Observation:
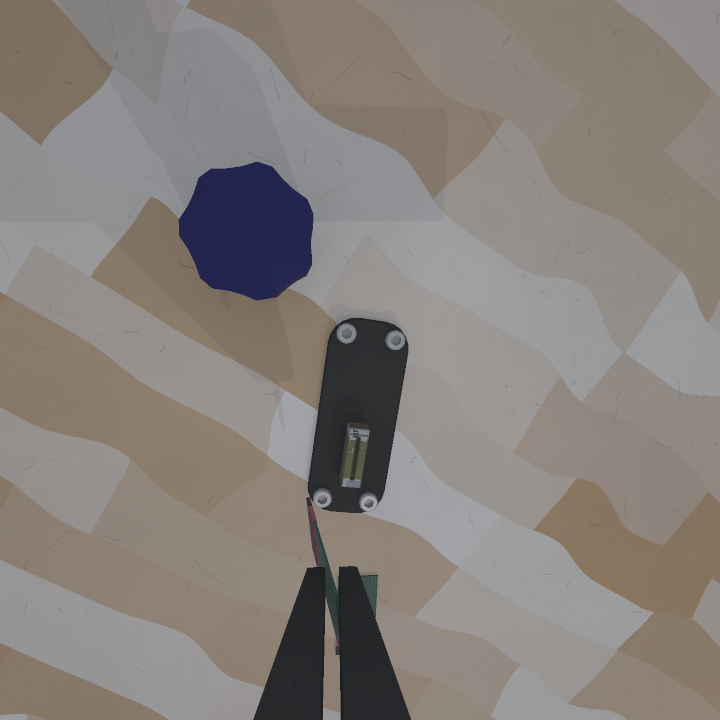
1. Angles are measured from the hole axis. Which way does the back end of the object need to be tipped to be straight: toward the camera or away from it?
The back end needs to be tipped toward the camera.

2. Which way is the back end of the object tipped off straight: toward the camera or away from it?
The back end is tipped away from the camera.

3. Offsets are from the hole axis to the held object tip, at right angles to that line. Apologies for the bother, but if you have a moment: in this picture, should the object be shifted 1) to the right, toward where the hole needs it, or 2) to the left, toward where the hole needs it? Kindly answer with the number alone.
1

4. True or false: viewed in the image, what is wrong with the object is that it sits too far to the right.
False

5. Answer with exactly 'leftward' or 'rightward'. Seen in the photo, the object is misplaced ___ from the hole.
leftward

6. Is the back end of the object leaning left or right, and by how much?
Right, 9°

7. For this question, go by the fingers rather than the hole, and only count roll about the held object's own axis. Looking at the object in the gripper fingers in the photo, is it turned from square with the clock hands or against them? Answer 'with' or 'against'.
against

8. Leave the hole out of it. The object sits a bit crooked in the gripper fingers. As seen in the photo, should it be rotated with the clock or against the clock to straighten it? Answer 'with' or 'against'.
with

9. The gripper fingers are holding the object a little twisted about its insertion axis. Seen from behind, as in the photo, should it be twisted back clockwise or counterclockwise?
Clockwise

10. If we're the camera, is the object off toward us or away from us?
away from us

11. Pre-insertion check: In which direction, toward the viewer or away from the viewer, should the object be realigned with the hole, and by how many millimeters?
Toward the viewer, 3.1 mm

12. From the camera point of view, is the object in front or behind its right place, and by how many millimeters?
Behind, 3.1 mm

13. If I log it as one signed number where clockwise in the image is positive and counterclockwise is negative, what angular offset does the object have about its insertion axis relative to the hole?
-14°
